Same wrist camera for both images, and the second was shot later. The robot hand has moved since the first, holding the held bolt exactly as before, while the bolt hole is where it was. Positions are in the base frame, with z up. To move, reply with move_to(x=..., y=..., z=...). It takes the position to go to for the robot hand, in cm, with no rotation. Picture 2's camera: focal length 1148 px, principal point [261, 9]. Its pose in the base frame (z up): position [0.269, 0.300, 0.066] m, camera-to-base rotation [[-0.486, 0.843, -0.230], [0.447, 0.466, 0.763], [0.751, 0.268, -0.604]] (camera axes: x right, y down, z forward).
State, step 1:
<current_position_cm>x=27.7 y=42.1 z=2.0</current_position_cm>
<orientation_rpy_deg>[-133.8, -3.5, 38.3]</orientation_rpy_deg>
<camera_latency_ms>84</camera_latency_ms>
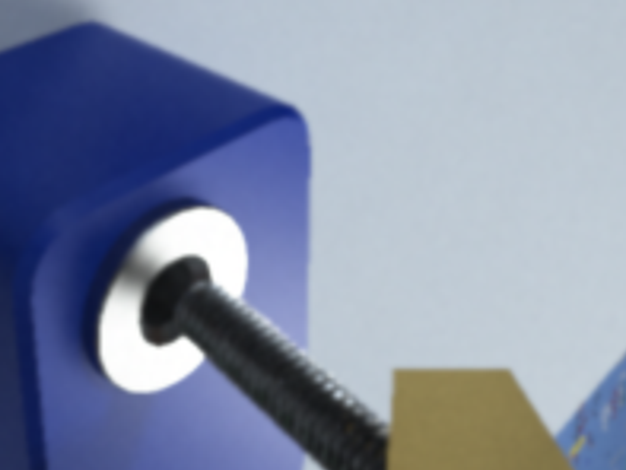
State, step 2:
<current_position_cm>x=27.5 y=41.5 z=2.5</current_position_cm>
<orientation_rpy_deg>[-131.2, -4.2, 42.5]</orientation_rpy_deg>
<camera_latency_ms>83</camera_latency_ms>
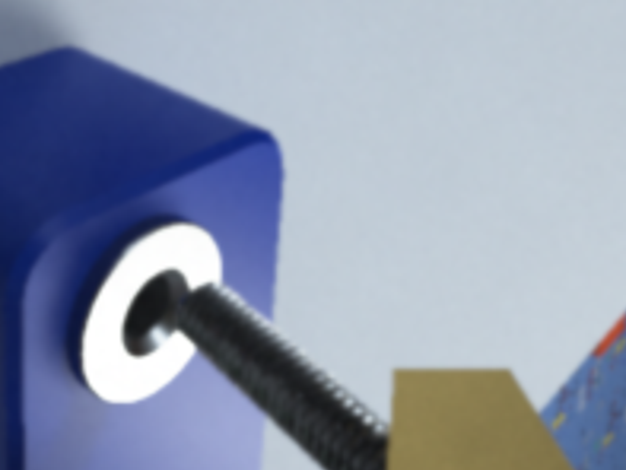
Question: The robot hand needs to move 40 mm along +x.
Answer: move_to(x=31.5, y=41.5, z=2.5)
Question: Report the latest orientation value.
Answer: [-131.2, -4.2, 42.5]
